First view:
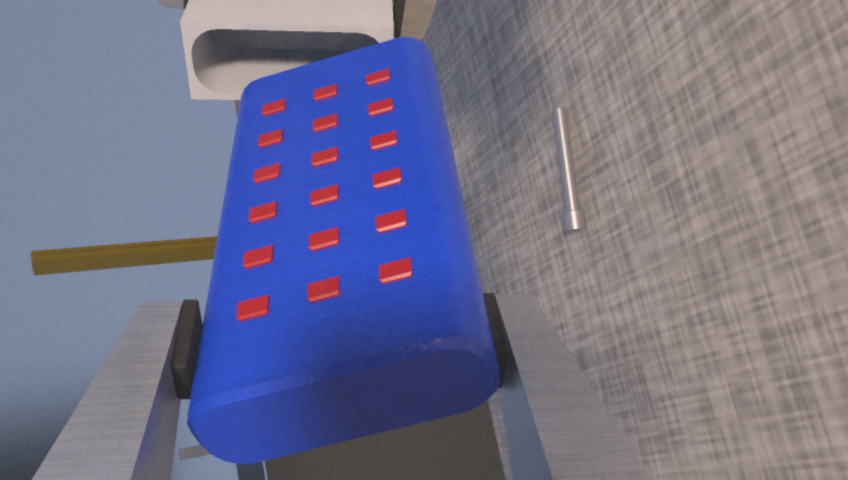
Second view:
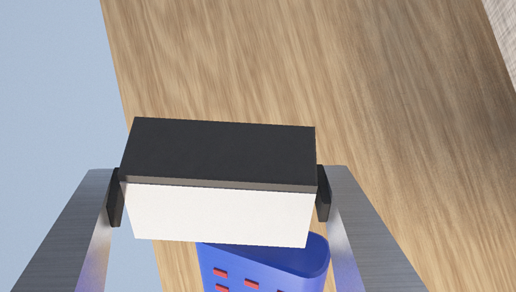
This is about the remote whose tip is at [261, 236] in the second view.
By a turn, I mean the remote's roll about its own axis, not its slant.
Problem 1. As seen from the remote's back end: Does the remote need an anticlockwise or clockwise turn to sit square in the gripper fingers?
clockwise
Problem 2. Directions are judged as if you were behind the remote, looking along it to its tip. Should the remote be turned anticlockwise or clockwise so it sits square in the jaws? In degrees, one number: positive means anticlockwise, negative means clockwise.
-18
